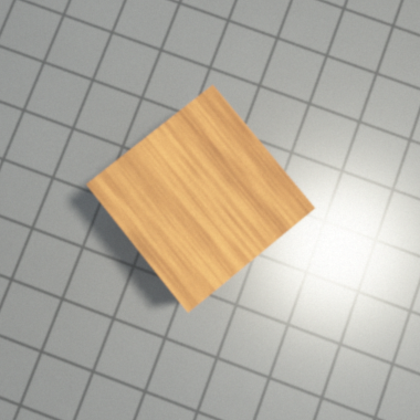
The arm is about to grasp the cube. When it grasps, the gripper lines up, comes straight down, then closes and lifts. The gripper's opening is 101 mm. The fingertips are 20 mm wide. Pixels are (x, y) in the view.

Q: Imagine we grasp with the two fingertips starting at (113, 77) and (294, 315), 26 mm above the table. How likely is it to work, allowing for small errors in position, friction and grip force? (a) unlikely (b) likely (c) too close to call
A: b
